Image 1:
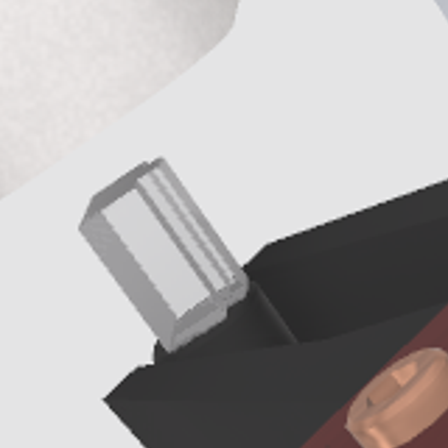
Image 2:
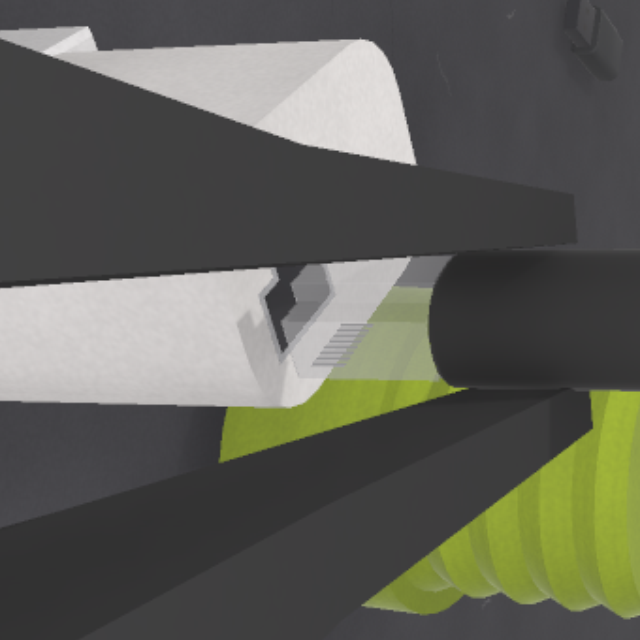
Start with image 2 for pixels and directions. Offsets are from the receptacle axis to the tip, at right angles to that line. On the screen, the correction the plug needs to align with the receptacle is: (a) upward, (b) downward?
(a) upward
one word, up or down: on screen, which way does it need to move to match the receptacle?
up
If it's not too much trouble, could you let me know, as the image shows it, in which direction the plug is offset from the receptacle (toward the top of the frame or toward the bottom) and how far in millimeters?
Toward the bottom of the frame, 2.2 mm
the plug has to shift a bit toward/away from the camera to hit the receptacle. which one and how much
away, 7.1 mm
